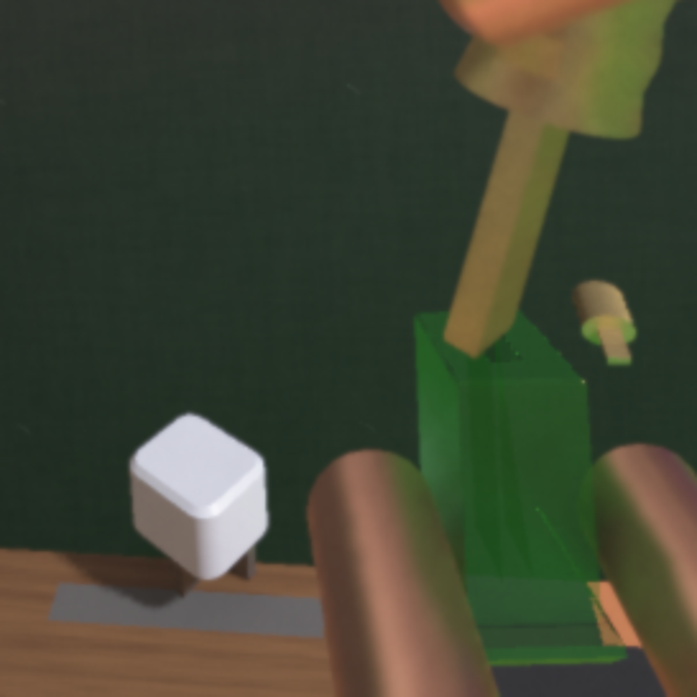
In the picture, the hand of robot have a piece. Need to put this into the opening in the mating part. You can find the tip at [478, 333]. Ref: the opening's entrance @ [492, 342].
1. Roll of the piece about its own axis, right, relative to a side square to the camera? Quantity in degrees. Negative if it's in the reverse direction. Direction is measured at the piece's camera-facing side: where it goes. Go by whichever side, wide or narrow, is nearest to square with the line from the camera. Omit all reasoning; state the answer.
-13
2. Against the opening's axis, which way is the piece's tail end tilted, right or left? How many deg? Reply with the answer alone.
Right, 19°
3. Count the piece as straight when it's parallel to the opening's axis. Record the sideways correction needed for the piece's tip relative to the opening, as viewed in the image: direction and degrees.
Right, 19°
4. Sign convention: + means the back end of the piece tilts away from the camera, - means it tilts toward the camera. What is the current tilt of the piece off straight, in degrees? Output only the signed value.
-3
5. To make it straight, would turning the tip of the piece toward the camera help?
Yes
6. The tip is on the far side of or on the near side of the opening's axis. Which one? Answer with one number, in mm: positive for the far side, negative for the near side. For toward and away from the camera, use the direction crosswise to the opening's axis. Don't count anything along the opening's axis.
-27.7
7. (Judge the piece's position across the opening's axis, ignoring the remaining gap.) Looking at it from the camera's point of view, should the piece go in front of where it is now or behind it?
behind
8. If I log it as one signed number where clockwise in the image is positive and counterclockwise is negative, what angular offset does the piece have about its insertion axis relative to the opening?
34°
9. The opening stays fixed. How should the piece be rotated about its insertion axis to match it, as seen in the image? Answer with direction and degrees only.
counterclockwise 34 degrees
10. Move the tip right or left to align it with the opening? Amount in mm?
Right, 1.3 mm
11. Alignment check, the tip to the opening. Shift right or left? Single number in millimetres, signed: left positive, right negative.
-1.3
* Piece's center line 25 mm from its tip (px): [564, 40]
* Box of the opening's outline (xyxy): [465, 324, 522, 361]
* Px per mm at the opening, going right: 9.7
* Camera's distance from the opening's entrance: 12.7 cm
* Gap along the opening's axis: 10.1 mm
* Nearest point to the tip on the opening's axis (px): [487, 241]
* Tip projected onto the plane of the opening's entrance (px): [485, 468]
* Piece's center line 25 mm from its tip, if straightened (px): [462, 22]
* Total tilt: 19°
